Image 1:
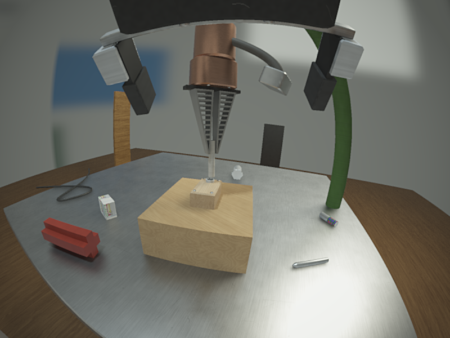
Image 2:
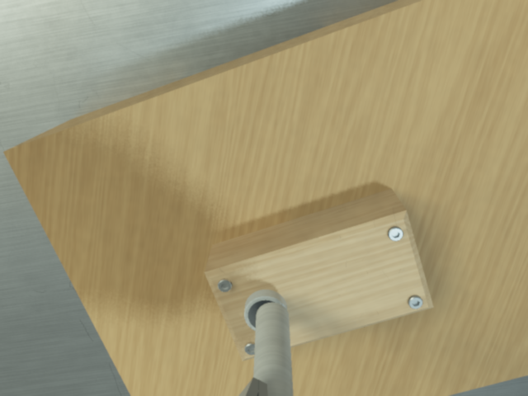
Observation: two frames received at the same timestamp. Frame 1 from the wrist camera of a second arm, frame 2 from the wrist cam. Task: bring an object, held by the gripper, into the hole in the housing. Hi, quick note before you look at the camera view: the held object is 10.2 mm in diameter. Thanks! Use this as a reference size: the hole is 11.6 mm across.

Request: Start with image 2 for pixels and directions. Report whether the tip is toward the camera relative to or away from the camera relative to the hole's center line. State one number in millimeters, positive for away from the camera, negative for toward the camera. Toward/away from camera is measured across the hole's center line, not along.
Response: -4
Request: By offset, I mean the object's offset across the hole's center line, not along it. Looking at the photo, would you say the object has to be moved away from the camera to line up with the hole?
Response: Yes
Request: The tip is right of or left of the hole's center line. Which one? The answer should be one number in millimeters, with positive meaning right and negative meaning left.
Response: 2
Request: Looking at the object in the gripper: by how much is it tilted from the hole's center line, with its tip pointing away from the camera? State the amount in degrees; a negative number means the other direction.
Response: -2
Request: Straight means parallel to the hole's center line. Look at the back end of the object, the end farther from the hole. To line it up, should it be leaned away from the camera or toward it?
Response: Toward it
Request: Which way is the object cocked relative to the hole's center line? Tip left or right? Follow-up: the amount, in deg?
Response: Left, 1 degree
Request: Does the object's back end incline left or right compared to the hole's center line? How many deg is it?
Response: Right, 1 degree
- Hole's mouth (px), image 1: (210, 179)
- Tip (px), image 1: (211, 176)
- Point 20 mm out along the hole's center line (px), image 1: (210, 167)
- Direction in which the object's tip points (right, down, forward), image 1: [-0.03, 0.96, 0.29]
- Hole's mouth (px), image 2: (265, 315)
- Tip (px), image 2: (272, 316)
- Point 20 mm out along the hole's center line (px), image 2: (264, 353)
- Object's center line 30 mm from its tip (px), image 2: (272, 383)
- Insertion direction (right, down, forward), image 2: [0.03, -0.33, 0.94]
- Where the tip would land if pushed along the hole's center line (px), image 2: (272, 305)
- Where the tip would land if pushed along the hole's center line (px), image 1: (211, 179)
